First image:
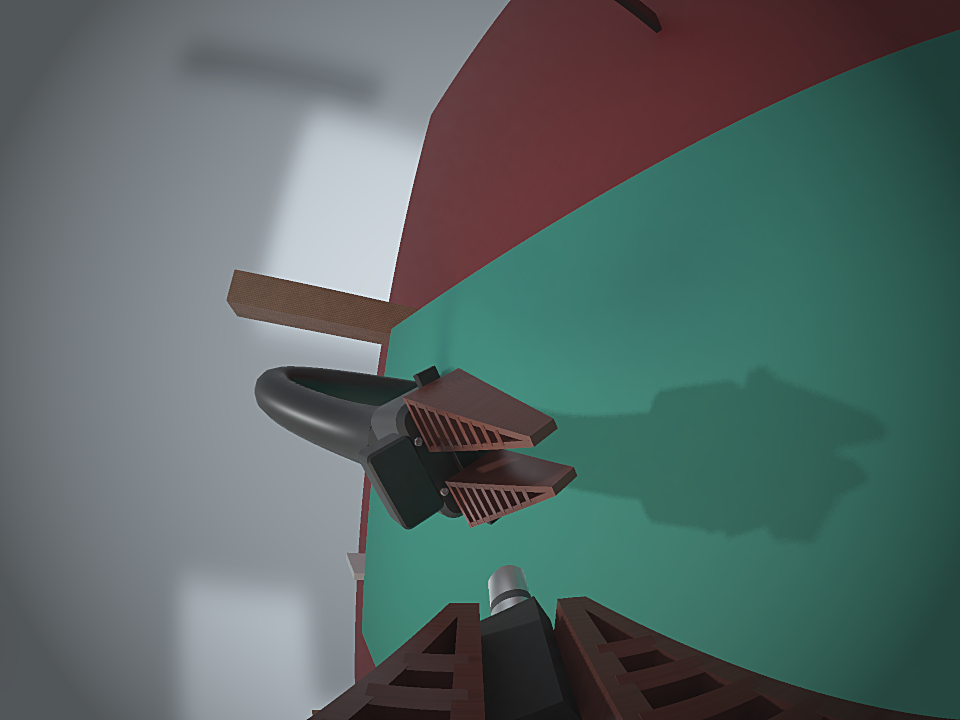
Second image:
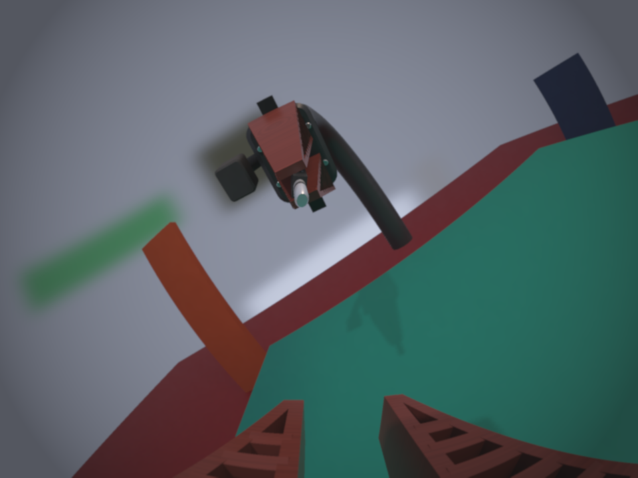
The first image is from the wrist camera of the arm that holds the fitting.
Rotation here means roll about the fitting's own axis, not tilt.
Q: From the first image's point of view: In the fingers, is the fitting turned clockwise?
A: No
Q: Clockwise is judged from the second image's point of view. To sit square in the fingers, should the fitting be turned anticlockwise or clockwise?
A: Anticlockwise
